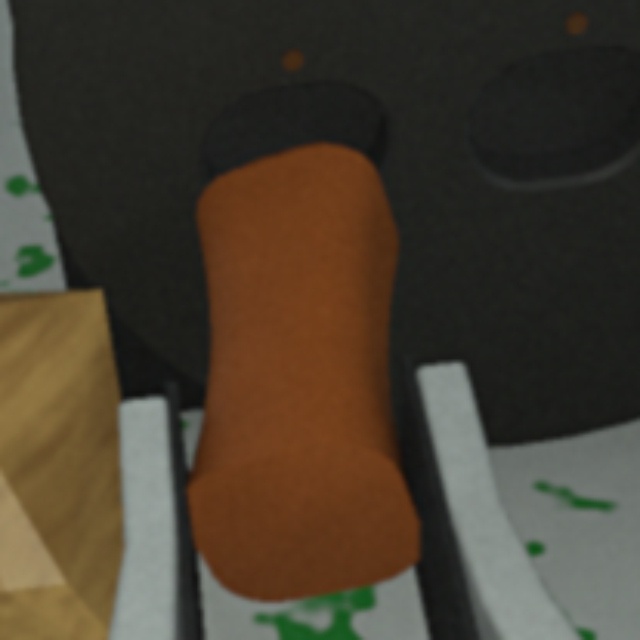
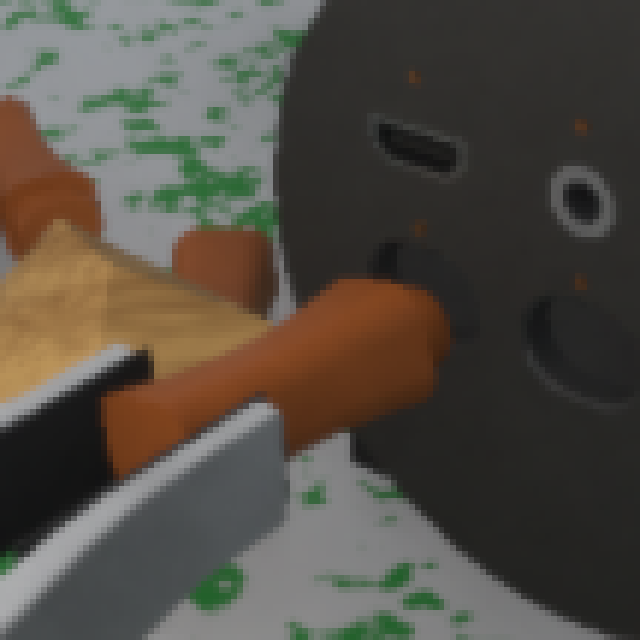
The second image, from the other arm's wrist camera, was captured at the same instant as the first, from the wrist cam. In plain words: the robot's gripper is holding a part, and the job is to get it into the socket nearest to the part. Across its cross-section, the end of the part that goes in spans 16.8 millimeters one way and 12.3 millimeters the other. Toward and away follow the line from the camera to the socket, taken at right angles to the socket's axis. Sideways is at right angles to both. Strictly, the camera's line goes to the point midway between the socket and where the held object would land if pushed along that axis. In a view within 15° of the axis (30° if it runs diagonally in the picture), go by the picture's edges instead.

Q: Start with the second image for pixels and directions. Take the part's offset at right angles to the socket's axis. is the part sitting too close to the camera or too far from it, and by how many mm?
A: too far from the camera, 2.6 mm
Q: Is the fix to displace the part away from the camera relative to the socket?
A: No
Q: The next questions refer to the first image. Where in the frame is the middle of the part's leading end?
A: x=297, y=197
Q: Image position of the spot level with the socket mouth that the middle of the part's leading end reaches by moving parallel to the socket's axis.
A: x=295, y=185
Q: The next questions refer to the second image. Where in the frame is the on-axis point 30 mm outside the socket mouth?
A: x=280, y=385
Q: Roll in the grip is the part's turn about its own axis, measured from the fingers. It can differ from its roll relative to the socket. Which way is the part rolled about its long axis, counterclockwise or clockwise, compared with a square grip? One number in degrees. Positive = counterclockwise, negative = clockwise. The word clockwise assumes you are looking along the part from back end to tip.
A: +15
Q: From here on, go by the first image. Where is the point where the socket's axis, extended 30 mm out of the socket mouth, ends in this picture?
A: x=332, y=342
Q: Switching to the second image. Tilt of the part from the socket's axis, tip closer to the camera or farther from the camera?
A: Closer
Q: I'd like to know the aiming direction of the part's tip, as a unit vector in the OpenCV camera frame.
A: [0.64, -0.36, 0.68]
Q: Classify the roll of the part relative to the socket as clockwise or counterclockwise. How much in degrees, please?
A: 15° counterclockwise
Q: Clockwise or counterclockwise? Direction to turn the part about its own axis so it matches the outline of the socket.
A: Clockwise
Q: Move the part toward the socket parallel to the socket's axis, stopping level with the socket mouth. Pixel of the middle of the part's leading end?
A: x=421, y=317
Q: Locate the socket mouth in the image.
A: x=422, y=295
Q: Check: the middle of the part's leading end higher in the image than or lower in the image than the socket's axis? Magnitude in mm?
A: 2.5 mm lower
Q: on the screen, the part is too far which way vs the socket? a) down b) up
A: a
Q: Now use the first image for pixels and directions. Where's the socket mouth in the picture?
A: x=297, y=155
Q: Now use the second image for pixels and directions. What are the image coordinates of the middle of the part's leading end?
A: x=411, y=323
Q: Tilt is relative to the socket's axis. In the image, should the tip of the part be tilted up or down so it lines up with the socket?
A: up
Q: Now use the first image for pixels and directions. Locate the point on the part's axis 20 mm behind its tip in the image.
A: x=299, y=322
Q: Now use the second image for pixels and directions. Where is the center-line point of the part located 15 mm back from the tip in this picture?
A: x=335, y=364
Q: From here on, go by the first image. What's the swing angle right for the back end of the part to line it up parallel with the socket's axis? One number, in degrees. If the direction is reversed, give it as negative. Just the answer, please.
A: +6
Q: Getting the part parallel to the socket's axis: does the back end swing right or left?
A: Right
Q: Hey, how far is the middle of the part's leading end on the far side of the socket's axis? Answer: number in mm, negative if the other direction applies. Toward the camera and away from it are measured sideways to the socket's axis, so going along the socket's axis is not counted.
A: +3.6
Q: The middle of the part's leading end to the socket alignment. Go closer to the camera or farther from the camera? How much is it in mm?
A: 3.6 mm closer
